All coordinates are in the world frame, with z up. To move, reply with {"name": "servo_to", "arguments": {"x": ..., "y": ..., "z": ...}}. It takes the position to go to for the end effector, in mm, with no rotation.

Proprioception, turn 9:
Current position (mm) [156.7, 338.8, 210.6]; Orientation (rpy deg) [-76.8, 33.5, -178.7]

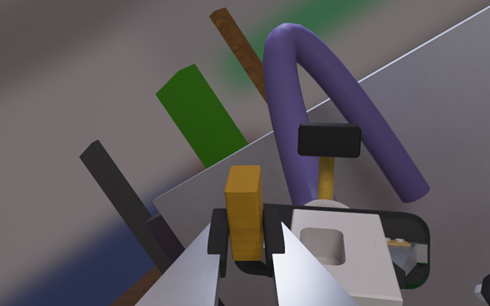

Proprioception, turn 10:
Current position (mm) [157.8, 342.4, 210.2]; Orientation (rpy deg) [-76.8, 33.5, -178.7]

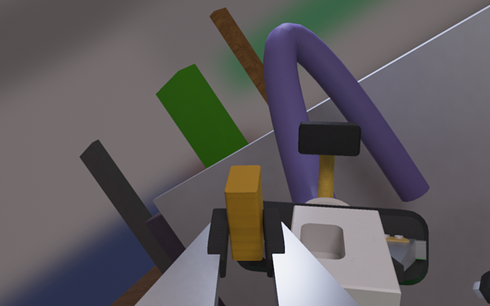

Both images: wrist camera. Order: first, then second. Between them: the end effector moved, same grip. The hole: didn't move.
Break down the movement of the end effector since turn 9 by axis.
[1.1, 3.6, -0.4]

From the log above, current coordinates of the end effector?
[157.8, 342.4, 210.2]

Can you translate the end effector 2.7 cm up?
{"name": "servo_to", "arguments": {"x": 157.8, "y": 342.4, "z": 237.2}}
